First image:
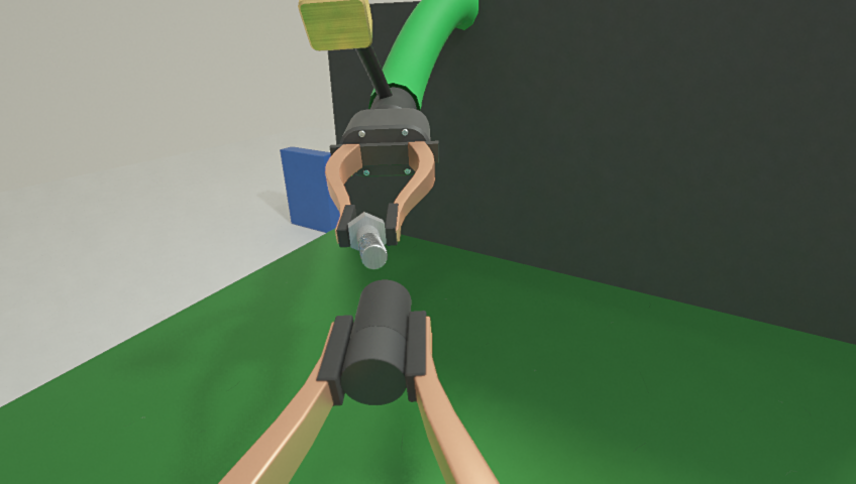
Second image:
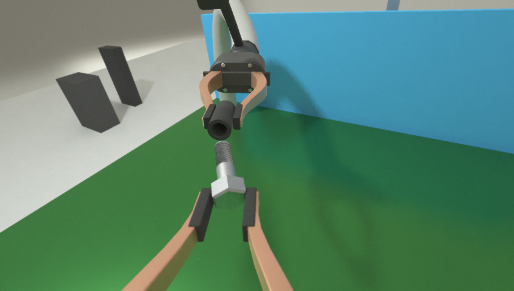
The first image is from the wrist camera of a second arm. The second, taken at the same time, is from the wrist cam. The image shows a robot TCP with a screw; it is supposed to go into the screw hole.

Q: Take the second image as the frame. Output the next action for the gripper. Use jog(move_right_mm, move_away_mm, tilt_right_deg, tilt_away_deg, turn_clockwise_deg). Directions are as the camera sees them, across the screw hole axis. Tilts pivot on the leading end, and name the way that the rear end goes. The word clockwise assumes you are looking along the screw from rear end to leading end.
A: jog(-5.9, 5.2, -16, -5, 0)
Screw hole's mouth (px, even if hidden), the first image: (385, 301)
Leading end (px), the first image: (374, 257)
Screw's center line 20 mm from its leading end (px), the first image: (370, 244)
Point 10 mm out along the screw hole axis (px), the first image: (387, 286)
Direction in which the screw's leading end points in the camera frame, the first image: [0.23, 0.29, -0.93]
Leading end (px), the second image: (222, 146)
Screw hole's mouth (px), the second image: (219, 130)
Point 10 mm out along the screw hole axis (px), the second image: (217, 136)
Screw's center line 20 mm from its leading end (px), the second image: (225, 167)
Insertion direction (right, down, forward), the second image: [0.03, -0.54, 0.84]
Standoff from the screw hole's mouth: 28.7 mm
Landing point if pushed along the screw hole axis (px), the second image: (227, 127)
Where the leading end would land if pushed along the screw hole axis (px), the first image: (365, 295)
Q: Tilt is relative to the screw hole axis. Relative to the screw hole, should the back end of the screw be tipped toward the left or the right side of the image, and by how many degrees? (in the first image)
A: Toward the right side, 10 degrees
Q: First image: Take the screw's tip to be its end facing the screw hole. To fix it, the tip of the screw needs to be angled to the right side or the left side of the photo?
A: It needs to be angled to the left side.
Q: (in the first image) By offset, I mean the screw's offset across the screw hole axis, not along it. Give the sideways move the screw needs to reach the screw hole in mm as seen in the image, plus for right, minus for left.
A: +7.8 mm
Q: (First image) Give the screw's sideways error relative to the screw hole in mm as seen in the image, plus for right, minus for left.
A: -7.8 mm
